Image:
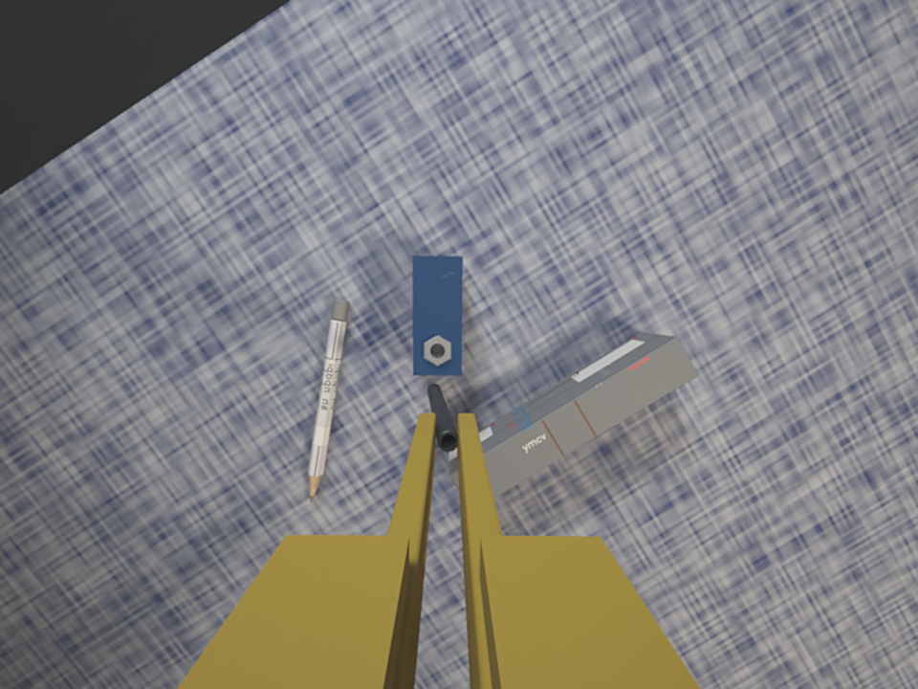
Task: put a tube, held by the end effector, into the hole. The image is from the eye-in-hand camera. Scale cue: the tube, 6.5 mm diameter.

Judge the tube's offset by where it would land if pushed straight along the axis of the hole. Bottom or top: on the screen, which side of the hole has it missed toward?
bottom

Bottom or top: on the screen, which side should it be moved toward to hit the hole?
top

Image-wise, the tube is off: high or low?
Low

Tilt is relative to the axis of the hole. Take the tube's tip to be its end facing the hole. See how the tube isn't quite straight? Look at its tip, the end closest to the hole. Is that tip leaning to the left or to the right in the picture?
Left

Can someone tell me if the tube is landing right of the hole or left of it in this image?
It's landing left of it.

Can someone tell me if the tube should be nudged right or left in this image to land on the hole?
It should be nudged right.
